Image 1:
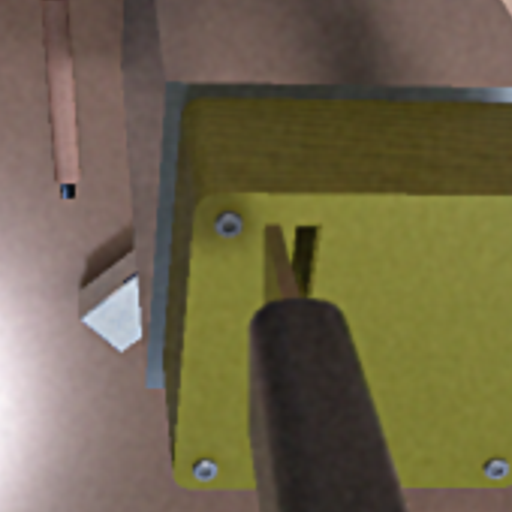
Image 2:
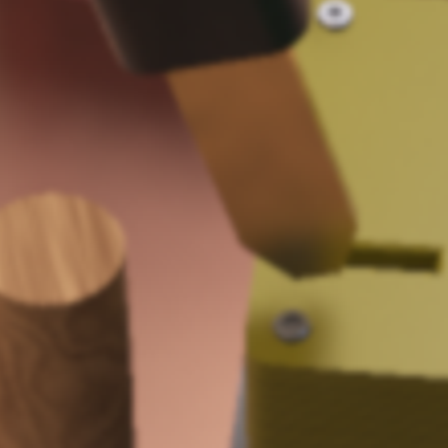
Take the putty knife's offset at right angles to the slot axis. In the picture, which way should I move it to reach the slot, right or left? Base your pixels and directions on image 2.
right
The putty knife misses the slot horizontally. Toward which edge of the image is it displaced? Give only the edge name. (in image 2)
left
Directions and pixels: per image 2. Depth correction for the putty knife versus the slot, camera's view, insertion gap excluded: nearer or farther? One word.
farther
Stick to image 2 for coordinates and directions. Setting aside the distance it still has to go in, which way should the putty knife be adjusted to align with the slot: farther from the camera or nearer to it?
Farther
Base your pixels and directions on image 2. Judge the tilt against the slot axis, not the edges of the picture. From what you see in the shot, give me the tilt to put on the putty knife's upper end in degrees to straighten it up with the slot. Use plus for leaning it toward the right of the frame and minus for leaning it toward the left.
15°
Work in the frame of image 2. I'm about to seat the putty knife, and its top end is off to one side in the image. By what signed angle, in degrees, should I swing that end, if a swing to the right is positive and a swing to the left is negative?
15°
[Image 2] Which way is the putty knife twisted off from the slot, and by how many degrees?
Counterclockwise, 4°
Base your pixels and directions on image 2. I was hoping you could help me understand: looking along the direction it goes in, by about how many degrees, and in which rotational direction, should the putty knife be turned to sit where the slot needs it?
4° clockwise
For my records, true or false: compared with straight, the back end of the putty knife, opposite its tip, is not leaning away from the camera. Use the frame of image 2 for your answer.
True
